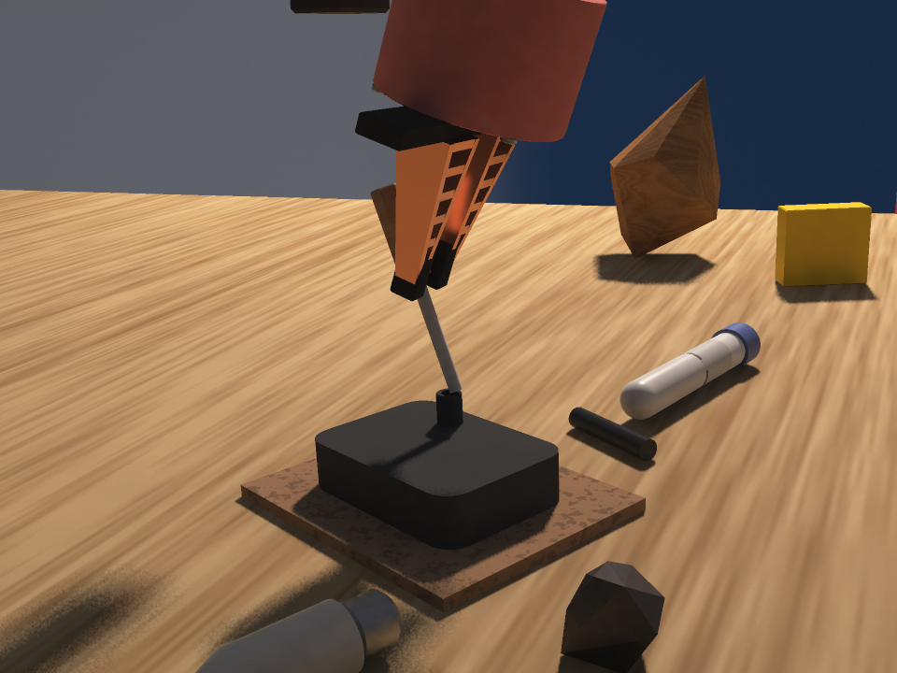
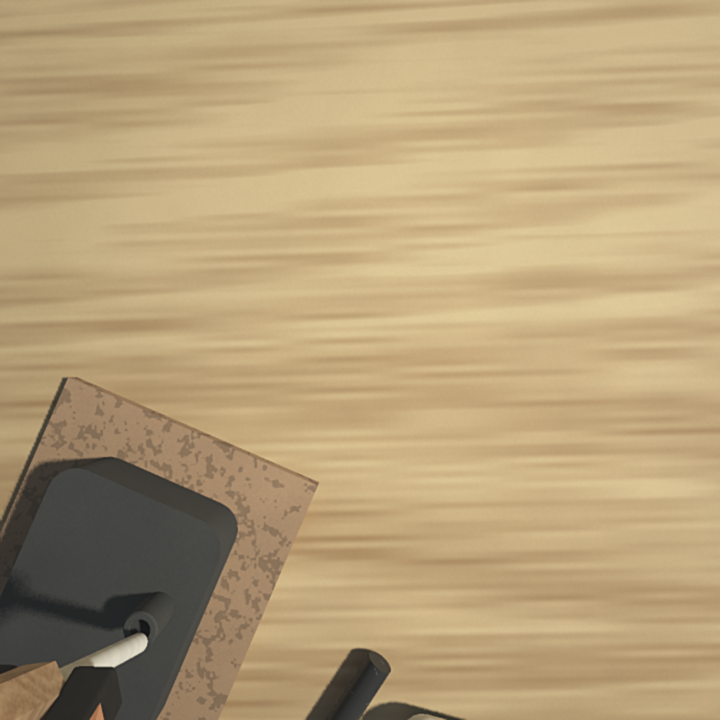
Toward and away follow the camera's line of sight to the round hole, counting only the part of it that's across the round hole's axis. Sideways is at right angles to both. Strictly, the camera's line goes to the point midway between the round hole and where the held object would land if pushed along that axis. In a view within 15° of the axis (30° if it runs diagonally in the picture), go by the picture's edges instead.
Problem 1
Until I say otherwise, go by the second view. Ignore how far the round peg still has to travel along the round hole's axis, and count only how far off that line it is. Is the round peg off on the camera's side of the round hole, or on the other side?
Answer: the other side

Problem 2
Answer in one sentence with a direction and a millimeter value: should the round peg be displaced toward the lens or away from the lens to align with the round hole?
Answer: It should be displaced 2 mm toward the lens.

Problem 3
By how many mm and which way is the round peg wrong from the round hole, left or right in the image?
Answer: 2 mm right

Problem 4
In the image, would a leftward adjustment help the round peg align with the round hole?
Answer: Yes

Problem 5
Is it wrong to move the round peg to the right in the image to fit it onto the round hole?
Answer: Yes

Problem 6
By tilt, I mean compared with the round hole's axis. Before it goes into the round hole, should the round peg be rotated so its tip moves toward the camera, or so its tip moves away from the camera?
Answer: It should be rotated so its tip moves toward the camera.

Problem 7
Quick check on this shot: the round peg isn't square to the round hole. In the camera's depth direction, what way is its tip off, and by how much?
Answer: Away from the camera, 16°
